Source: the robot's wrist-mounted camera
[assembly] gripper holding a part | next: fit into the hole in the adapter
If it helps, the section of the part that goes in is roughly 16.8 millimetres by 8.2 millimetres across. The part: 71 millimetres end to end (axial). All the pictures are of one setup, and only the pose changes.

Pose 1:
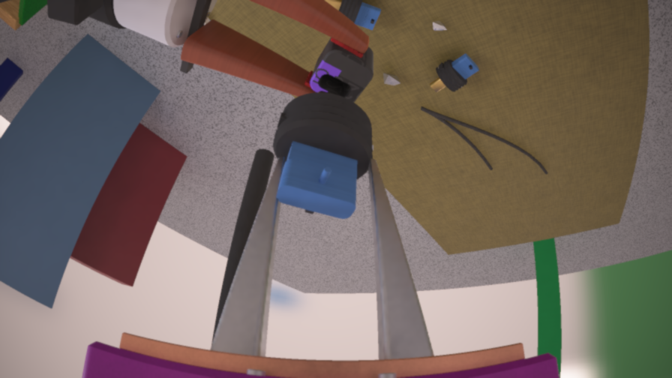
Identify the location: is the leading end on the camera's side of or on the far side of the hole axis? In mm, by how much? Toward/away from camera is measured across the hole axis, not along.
2 mm to the far side

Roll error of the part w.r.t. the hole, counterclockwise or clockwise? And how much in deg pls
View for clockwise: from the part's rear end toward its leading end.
9.7° counterclockwise

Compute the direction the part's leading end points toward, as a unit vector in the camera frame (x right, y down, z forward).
[0.08, -0.76, 0.64]

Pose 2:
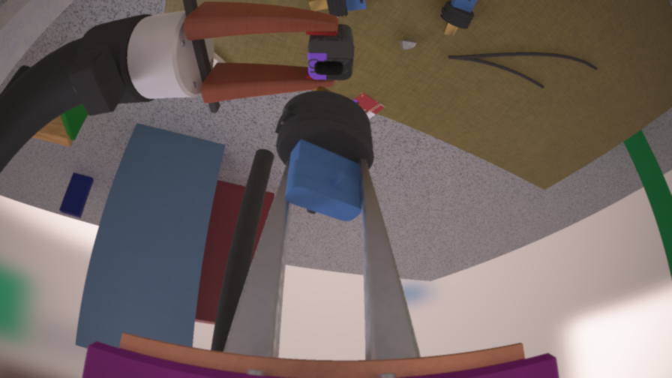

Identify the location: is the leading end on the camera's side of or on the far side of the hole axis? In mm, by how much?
5 mm to the camera's side

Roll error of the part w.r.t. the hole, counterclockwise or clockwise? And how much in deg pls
29.4° clockwise

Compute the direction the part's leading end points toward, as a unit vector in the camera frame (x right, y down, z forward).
[0.02, -0.79, 0.61]

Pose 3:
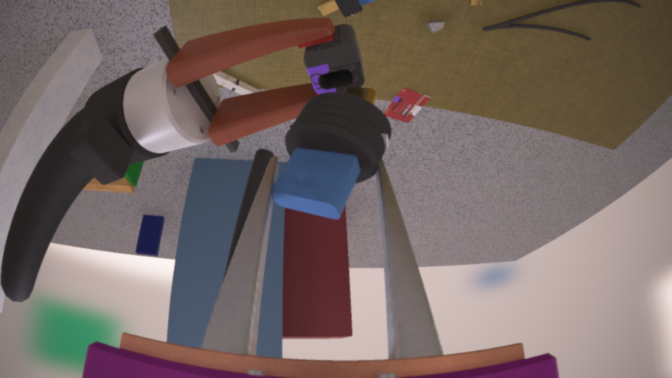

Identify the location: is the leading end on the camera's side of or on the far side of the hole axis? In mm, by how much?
2 mm to the far side

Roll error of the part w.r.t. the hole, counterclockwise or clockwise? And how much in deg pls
1.2° clockwise

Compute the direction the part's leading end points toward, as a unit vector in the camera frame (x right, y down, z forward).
[0.38, -0.79, 0.48]

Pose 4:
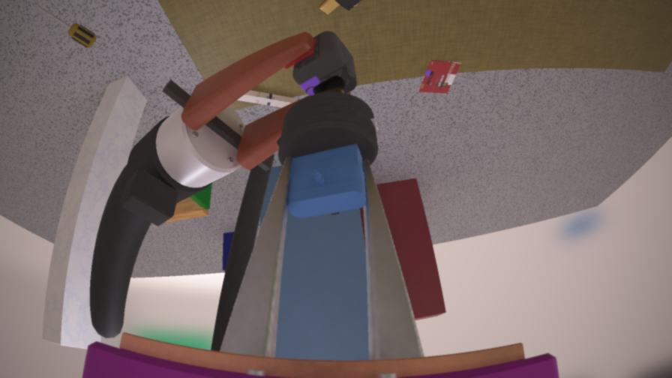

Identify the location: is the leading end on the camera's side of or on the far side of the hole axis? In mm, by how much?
2 mm to the camera's side

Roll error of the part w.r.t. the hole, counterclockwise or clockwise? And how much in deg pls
15.2° clockwise

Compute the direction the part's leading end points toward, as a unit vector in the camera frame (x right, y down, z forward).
[0.02, -0.79, 0.61]
